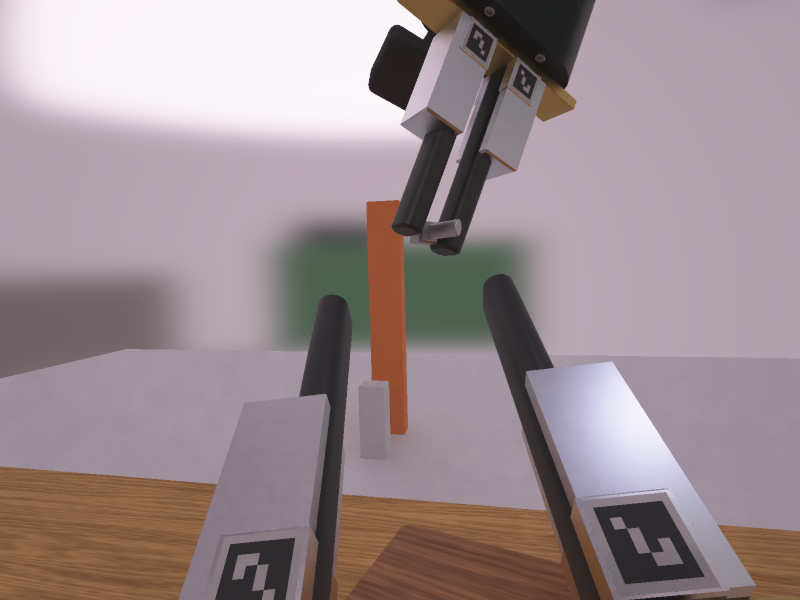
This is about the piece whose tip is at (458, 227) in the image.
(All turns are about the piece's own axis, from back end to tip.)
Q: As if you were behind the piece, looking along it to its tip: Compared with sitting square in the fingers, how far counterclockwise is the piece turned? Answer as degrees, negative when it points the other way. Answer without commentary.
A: -19
